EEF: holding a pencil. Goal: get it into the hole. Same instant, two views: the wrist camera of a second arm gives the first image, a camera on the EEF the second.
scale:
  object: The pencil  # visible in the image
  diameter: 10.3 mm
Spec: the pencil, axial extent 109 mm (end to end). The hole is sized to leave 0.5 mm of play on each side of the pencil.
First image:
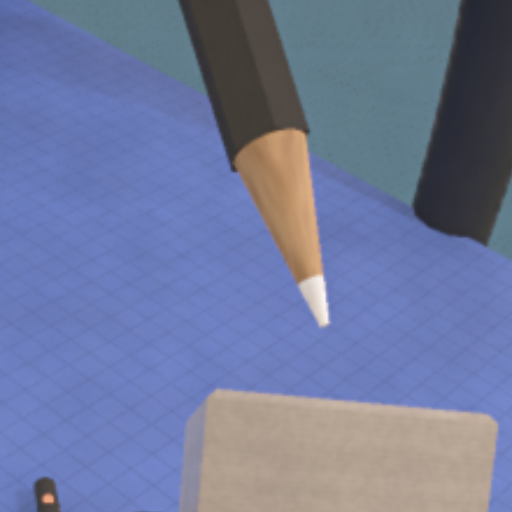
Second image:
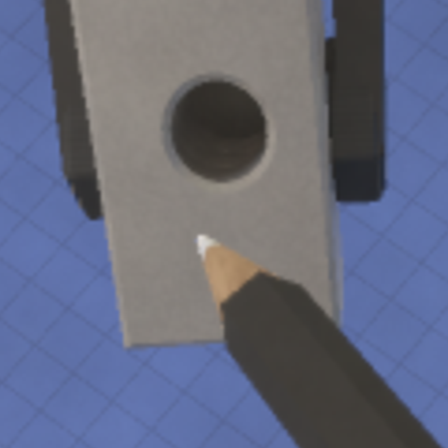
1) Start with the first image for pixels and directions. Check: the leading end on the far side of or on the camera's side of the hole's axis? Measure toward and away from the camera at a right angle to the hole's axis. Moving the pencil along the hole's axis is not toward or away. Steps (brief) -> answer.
Leading end at (324, 325), hole at (310, 411)
Gap along the axis ≈ 10.7 mm
Pushed straight in, it lands at (315, 418)
Its miss has a component of 6.4 px away from the camera
Scale that way ≈ 0.67 px/mm
Offset = 6.4 / 0.67 = 9.6 mm
Answer: far side

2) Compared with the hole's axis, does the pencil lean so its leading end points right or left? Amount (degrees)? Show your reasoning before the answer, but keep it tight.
Leading end at (324, 325)
30 mm back along its center line: (249, 85)
If it were straight, that would be at (351, 56)
The difference has a component of 100.3 px left
At about 8.64 px/mm, that's 100.3 / 8.64 = 11.6 mm
Its back end leans asin(11.6 / 30) = 23° that way, so its leading end points right
Answer: 23° right

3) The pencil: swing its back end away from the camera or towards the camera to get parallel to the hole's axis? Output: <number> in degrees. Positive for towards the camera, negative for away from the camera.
+6
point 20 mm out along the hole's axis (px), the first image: (328, 221)
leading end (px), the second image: (201, 238)
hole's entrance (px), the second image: (218, 134)
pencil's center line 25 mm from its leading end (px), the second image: (274, 330)
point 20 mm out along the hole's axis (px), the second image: (203, 171)
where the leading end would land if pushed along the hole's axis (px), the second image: (209, 215)

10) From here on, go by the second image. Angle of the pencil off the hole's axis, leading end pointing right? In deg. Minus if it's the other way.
-22
